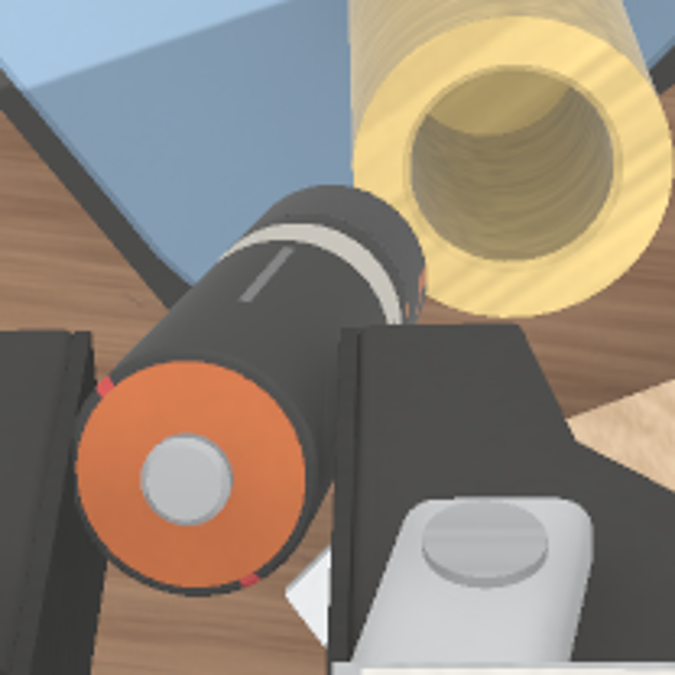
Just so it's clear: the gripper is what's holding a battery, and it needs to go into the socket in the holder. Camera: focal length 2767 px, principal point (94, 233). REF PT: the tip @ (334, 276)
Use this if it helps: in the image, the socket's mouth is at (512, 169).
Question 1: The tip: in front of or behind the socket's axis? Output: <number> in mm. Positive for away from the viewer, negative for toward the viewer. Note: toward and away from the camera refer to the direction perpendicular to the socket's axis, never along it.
2.5

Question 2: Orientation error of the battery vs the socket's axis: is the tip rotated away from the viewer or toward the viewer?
Away

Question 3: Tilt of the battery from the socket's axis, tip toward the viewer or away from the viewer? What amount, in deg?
10.9° away

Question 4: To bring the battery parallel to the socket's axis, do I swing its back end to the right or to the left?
Right

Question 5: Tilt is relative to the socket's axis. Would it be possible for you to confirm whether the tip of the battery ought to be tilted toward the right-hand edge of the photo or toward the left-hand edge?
It ought to be tilted toward the left-hand edge.

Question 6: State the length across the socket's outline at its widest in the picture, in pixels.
205

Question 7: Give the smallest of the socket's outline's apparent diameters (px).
190

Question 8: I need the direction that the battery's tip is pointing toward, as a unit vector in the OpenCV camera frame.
[0.22, -0.17, 0.96]

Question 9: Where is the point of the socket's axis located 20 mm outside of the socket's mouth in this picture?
(536, 295)

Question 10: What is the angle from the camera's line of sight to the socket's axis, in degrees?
19.0

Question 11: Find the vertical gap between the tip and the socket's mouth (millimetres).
7.9

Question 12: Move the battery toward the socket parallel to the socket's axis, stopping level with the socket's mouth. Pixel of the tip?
(333, 228)
